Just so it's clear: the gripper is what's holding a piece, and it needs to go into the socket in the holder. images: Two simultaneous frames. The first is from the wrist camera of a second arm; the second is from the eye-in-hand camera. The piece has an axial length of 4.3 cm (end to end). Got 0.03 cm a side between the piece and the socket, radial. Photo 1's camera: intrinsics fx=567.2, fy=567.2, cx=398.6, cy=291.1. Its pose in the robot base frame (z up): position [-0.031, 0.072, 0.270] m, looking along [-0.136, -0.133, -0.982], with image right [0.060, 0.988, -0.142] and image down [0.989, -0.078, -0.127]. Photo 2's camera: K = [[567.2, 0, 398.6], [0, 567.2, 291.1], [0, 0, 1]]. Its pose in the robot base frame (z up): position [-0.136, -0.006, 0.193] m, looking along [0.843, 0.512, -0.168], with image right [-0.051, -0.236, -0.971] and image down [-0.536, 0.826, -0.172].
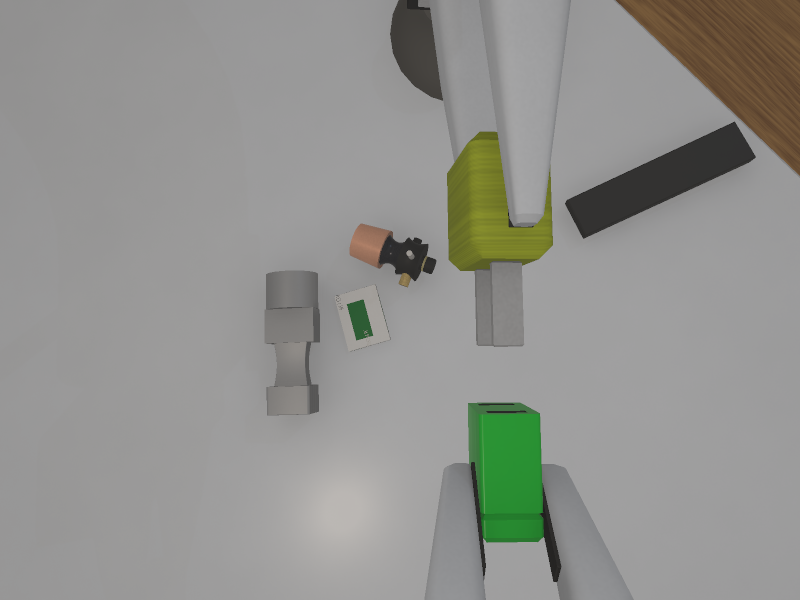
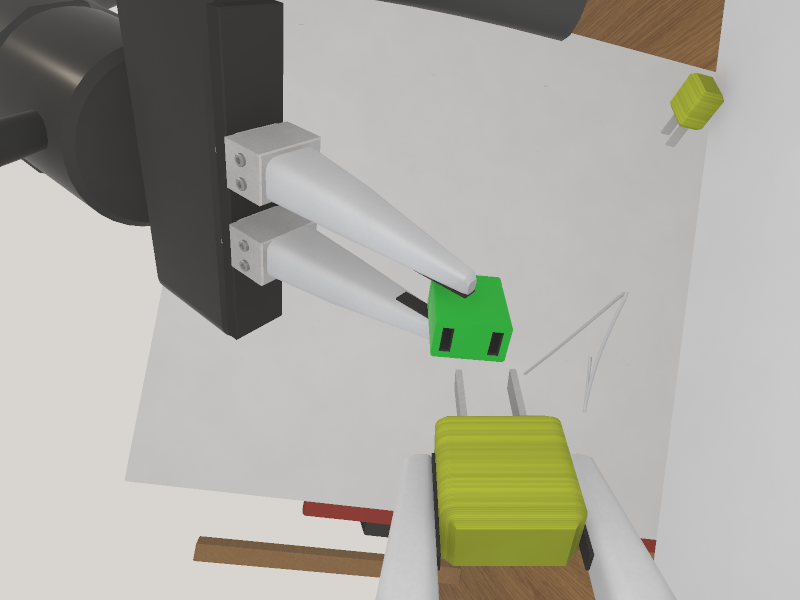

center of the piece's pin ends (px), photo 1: (499, 346)
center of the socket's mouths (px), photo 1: (501, 407)
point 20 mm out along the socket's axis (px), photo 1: (498, 311)
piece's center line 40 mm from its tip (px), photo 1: (494, 162)
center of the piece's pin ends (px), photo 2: (484, 377)
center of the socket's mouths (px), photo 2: (471, 342)
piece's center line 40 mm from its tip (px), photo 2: (510, 532)
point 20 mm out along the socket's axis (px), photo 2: (479, 398)
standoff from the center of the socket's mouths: 12.7 mm
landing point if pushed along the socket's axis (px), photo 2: (478, 343)
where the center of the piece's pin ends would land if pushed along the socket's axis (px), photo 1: (500, 406)
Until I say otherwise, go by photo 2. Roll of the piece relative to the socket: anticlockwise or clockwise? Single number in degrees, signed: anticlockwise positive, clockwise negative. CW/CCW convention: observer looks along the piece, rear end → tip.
7
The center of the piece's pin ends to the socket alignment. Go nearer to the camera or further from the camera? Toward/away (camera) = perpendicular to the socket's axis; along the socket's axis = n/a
nearer
